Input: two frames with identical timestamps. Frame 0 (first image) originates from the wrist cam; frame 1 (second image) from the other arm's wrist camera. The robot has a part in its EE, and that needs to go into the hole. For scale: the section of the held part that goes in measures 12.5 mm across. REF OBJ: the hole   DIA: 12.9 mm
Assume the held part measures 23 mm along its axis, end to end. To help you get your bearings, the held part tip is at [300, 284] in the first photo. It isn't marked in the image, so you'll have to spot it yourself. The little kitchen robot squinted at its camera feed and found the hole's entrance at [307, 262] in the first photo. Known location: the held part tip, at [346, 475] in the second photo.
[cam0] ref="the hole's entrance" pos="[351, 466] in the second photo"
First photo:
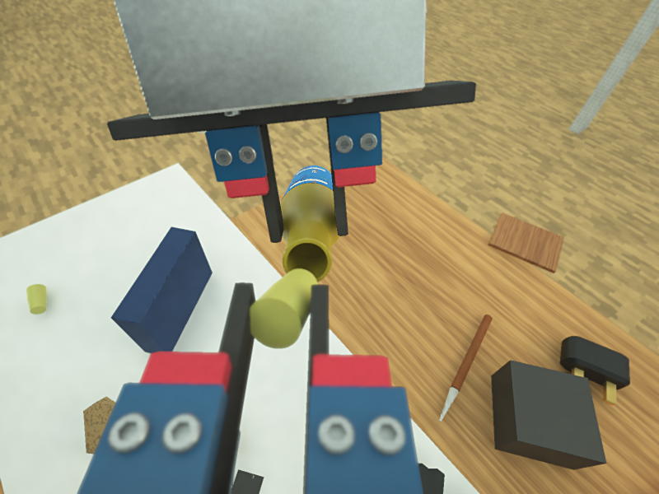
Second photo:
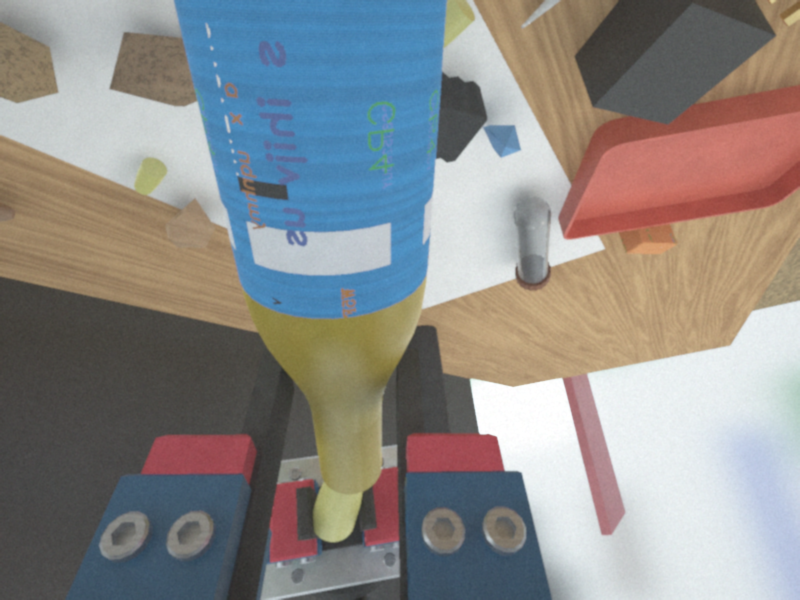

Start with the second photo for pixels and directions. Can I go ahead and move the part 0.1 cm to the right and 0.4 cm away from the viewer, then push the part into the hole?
No. That move goes the wrong way. Swing the part's back end 13° to the right, pivoting on its tip. Move the part 0.1 cm to the right and 0.4 cm toward the viewer. Then push it straight in.
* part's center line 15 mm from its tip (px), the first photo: [284, 308]
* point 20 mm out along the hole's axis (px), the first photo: [304, 289]
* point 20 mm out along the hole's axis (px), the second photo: [354, 507]
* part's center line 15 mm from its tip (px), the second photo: [337, 505]
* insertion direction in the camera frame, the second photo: [0.02, -0.81, -0.58]
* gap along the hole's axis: 0.9 cm
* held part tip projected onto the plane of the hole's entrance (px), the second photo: [344, 455]
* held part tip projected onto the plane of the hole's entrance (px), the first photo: [302, 272]

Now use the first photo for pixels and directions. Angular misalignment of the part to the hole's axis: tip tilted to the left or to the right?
right

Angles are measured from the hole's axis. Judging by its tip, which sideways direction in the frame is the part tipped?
Right
